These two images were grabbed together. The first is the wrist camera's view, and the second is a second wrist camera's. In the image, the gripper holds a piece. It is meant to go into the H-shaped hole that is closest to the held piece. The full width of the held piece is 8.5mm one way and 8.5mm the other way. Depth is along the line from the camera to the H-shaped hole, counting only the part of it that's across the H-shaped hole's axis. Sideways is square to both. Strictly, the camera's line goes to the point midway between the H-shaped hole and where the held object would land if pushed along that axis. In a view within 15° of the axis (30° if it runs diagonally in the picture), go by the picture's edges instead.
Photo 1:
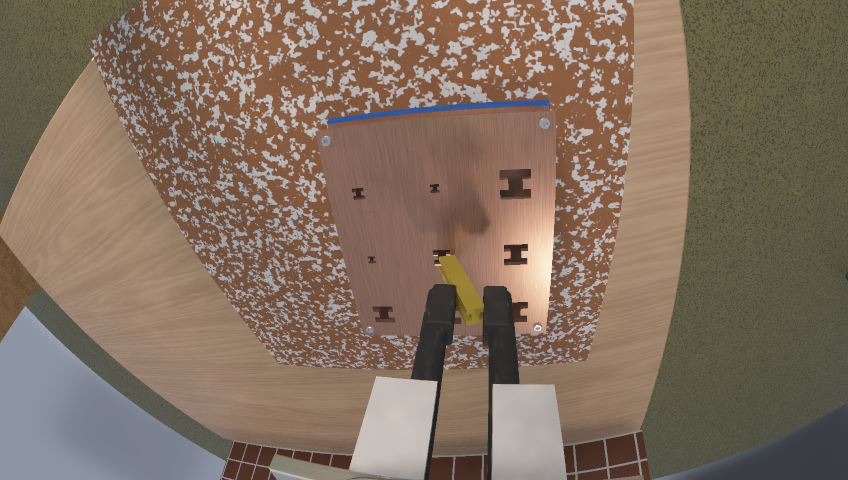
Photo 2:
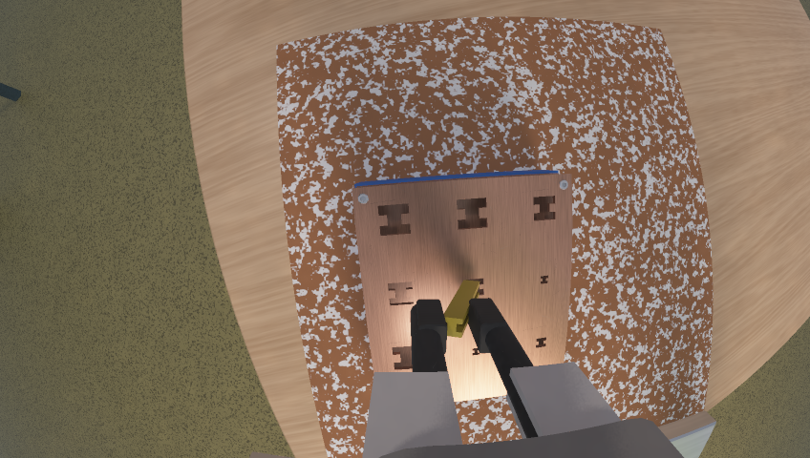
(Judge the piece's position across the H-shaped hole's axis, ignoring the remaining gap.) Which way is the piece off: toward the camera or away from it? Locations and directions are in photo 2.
Toward the camera, 2.1 mm.
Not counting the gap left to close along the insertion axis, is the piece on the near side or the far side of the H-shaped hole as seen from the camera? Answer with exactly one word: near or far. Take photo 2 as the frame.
near
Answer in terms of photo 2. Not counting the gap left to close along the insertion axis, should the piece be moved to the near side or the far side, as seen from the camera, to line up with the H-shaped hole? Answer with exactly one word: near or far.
far
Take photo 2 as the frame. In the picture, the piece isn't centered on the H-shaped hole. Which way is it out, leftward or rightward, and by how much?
Leftward, 2.0 mm
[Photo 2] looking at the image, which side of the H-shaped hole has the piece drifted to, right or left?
left
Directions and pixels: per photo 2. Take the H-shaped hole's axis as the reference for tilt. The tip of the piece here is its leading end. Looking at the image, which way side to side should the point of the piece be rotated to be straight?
Left
